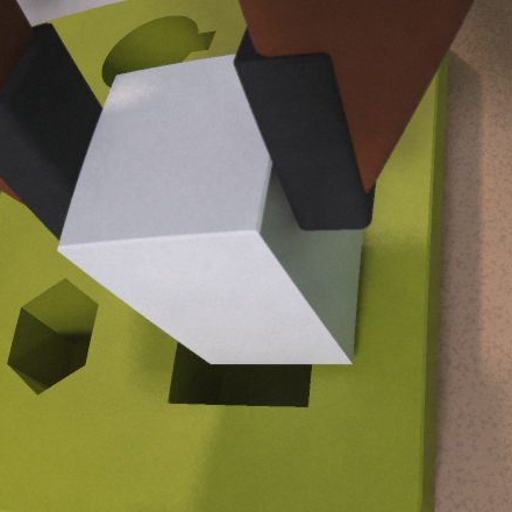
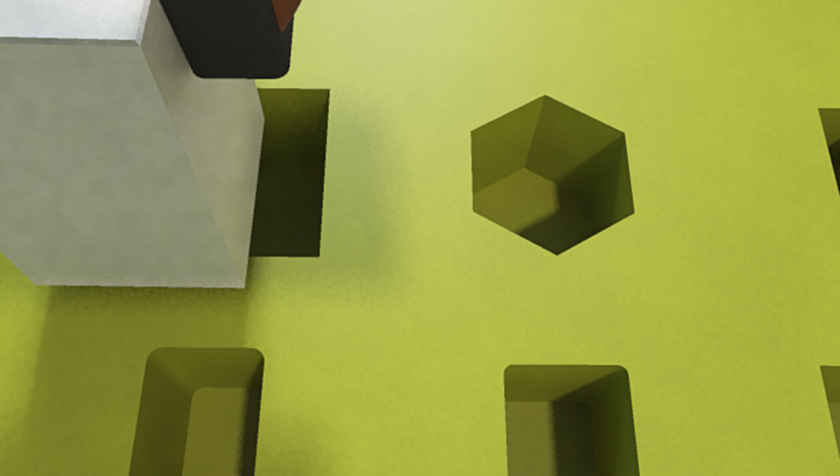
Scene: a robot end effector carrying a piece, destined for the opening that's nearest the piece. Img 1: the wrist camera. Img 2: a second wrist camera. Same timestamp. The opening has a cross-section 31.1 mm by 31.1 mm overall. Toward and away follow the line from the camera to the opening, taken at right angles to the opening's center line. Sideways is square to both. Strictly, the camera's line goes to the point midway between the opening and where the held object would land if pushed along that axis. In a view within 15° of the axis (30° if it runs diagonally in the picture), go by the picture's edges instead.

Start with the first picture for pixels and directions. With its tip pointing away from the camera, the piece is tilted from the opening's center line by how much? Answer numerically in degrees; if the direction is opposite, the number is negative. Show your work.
If it were straight, the piece would be seen about 31° from end-on
It's seen about 29° from end-on
Its top leans 31 - 29 = 2° closer to the camera, so its tip points farther from the camera
=> +2

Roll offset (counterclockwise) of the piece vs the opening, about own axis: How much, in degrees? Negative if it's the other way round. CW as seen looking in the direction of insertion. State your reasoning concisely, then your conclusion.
Across its tip, its midline runs from (220, 295) to (358, 292)
Matched to the opening, that would run from (220, 295) to (358, 292)
So it's rolled about 0°
=> 0

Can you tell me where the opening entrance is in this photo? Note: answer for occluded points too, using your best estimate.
(244, 332)

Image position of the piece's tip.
(286, 293)

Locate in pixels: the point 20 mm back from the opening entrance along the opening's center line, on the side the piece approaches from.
(207, 290)

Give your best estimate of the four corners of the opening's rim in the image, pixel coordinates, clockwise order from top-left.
(191, 268), (323, 264), (308, 407), (167, 403)

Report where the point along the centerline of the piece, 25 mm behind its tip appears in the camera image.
(243, 236)

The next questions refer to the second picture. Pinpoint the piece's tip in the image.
(157, 197)

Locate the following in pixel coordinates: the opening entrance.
(229, 167)

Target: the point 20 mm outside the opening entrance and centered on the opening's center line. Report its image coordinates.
(198, 96)

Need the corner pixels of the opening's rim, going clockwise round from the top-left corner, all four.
(147, 86), (330, 88), (319, 257), (116, 255)

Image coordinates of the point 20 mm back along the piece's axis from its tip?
(116, 121)

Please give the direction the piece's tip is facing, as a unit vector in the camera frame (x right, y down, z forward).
[-0.04, 0.46, 0.89]

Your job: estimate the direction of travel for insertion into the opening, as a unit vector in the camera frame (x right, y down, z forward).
[-0.02, 0.41, 0.91]

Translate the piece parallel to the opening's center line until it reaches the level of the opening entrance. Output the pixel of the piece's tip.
(163, 207)

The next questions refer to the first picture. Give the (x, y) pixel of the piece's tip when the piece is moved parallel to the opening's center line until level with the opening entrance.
(291, 300)

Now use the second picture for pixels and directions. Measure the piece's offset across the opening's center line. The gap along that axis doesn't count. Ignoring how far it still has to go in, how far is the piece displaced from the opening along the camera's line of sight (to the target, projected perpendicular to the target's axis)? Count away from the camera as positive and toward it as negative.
-1.3 mm
